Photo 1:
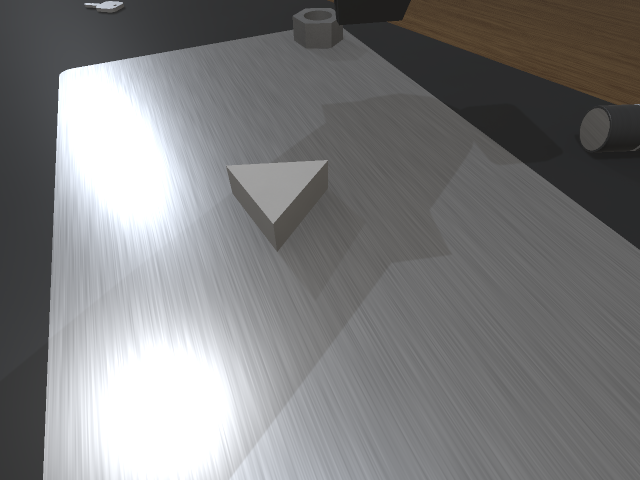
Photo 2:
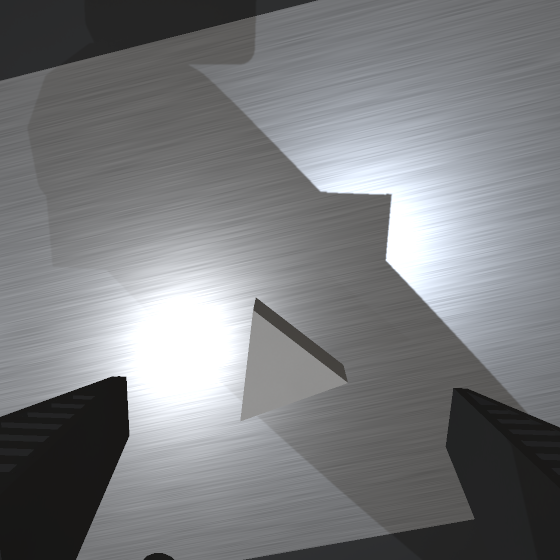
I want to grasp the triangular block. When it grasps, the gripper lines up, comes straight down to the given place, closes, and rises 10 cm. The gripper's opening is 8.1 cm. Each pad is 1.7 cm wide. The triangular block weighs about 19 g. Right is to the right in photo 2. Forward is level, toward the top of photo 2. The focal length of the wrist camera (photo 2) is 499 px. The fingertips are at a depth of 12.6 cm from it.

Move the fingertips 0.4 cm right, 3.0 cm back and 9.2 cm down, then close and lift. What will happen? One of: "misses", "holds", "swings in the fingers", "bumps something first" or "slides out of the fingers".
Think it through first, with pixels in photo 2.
Open fingertips: (204, 364) and (386, 370)
Their height above the table: 0.9 cm
Way in: clear.
The fingers overlap it by 0.9 cm from their tips.
Width at the pads: 4.4 cm
Once gripped, the pads press on it head-on.
Weight: about 19 g
Center of mass: (280, 363), 0.6 cm horizontally from the middle of where it's gripped
The pads can hold that.
Answer: holds

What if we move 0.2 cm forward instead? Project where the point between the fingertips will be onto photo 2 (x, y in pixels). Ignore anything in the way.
(288, 405)

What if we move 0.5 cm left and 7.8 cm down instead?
(276, 313)

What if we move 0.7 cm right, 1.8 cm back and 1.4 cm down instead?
(313, 442)

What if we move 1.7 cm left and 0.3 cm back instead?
(221, 420)

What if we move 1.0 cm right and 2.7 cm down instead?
(319, 367)

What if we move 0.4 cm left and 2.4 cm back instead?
(271, 493)

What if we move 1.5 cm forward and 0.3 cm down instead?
(288, 351)

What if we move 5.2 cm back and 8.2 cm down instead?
(287, 422)
